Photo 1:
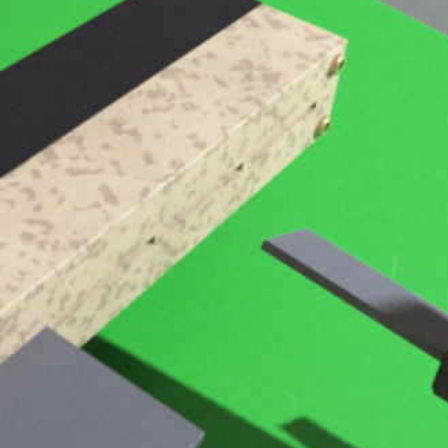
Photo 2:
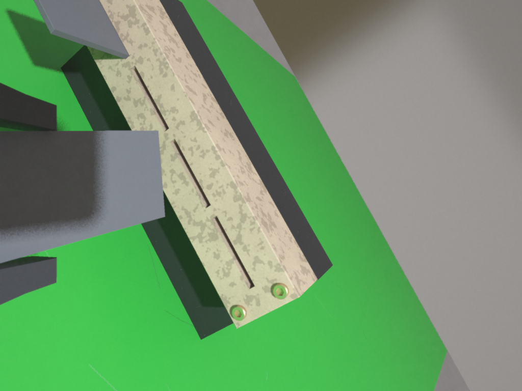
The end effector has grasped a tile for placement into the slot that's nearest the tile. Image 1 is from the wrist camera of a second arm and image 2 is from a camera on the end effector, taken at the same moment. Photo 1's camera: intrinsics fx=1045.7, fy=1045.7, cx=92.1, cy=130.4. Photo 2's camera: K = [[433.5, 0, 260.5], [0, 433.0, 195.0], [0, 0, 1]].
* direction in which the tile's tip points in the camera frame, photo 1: [-0.77, -0.48, 0.41]
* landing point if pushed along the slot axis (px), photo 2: [190, 172]
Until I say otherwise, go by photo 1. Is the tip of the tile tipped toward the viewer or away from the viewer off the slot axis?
toward
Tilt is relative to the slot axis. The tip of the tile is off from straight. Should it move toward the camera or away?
away
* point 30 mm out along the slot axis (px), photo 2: [147, 174]
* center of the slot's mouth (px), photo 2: [190, 173]
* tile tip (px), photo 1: [283, 237]
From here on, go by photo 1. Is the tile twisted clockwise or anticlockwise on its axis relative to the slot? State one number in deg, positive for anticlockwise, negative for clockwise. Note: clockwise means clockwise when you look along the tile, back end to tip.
-30
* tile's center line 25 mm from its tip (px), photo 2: [111, 181]
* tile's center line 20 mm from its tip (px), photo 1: [356, 281]
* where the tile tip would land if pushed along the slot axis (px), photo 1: [206, 195]
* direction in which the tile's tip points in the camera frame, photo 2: [0.44, -0.14, 0.89]
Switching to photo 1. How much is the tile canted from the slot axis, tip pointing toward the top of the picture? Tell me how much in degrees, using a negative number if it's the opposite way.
+3
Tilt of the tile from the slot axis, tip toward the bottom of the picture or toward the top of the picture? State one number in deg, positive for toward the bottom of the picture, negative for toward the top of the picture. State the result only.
-3
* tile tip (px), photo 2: [159, 174]
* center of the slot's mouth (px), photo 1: [206, 196]
